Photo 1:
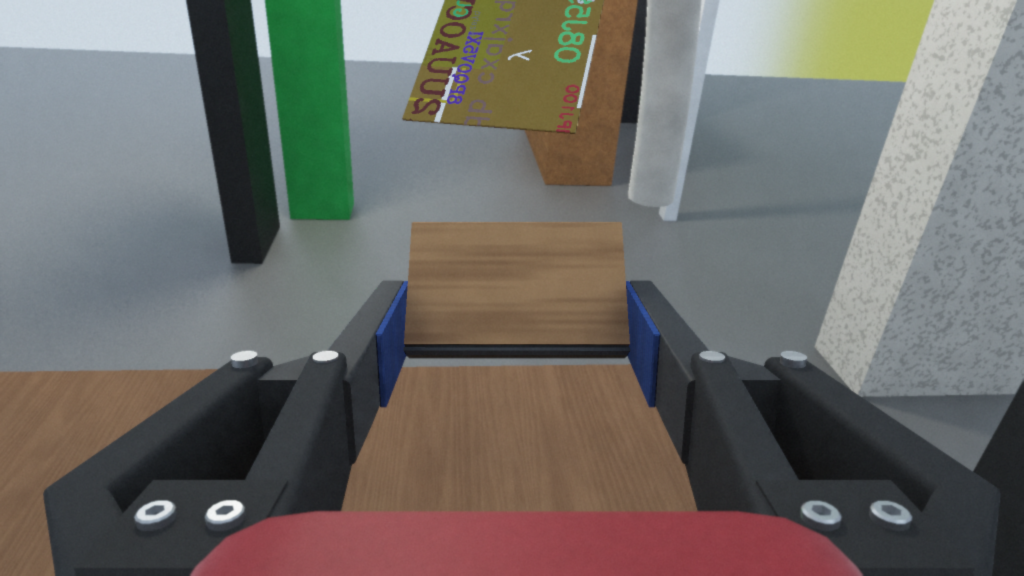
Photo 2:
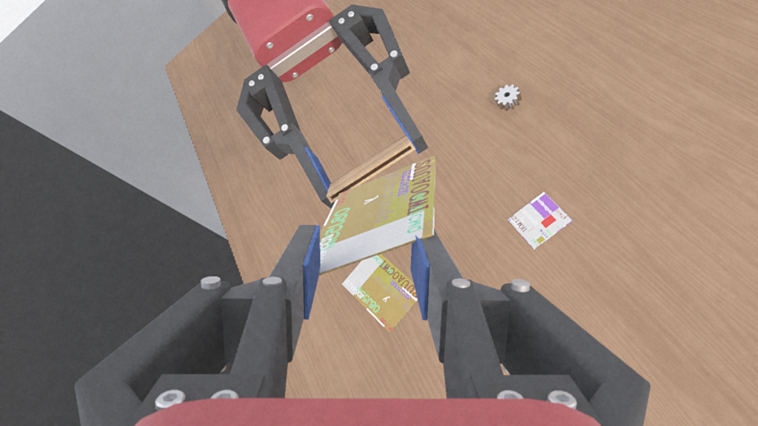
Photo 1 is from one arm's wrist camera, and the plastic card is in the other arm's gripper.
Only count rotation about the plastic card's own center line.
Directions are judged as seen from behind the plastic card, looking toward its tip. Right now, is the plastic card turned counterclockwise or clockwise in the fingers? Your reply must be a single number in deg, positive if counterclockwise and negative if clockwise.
26
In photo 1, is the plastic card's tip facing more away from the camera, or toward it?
toward
